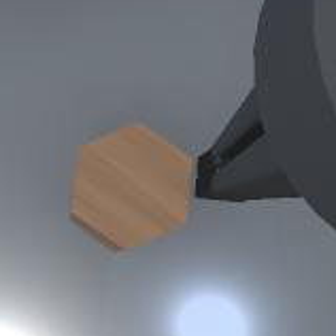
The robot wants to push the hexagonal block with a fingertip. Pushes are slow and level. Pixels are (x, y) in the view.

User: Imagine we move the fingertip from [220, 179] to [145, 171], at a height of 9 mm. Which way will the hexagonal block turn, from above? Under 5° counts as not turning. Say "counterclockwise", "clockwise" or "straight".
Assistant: counterclockwise
